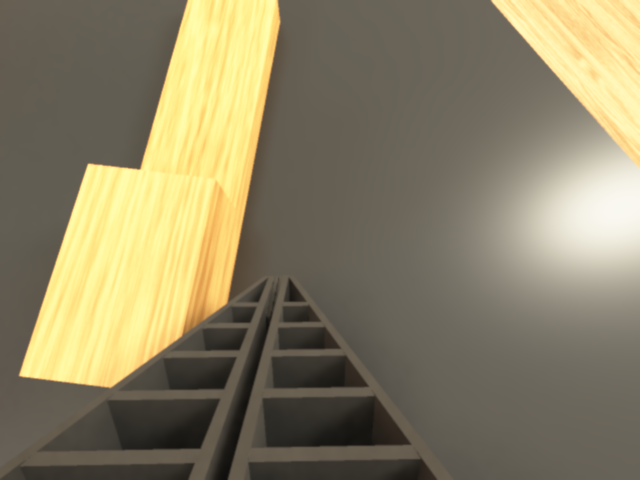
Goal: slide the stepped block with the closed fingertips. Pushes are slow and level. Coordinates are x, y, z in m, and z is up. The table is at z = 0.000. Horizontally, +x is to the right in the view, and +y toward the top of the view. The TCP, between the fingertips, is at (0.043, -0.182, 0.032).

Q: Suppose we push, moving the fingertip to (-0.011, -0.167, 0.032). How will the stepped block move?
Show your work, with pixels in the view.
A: The push goes from (280, 297) to (98, 247).
In the view, it goes mostly left.
The center of mass is at (182, 201). Projected to the push's height, it's at (161, 181).
The push's line passes below the center of mass.
Pushing left, below the center of mass, turns it clockwise.
Answer: It slides, and turns clockwise by about 20° (seen from above).
